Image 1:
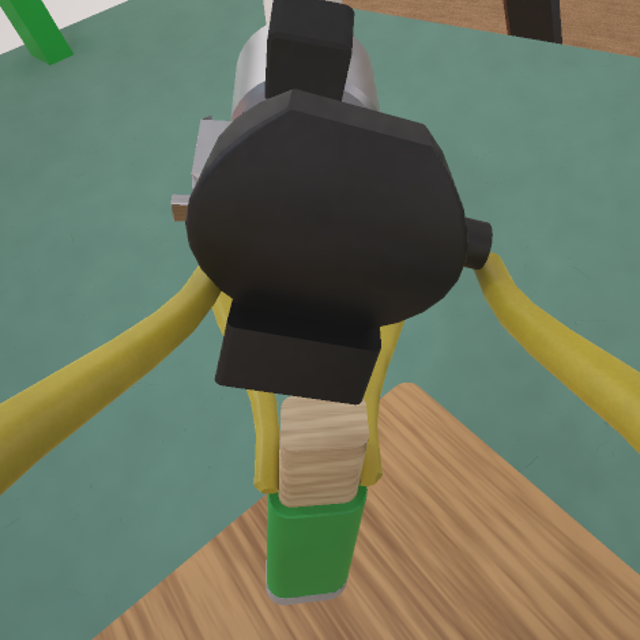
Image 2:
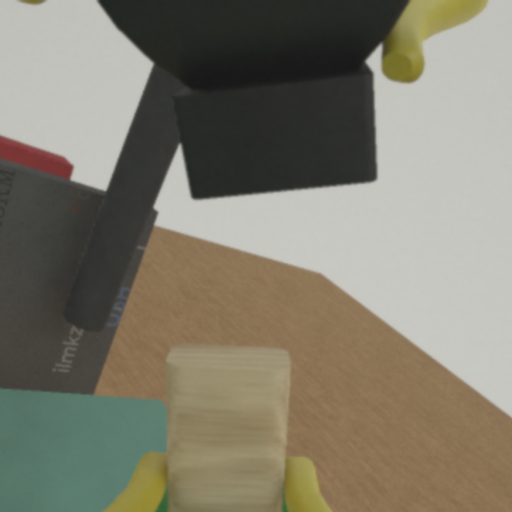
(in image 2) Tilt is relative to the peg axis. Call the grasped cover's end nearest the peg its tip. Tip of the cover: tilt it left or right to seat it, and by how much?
Left by 10°
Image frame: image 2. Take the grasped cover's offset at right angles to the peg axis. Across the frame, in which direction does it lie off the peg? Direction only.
right
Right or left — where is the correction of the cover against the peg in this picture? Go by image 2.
Left
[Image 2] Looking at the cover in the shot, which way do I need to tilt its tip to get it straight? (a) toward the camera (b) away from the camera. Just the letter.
a
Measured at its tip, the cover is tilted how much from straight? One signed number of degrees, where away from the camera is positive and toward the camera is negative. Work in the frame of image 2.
+11°
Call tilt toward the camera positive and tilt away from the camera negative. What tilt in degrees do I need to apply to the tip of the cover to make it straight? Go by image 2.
+11°
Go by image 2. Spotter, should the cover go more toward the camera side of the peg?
Yes
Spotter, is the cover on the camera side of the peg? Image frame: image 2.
No
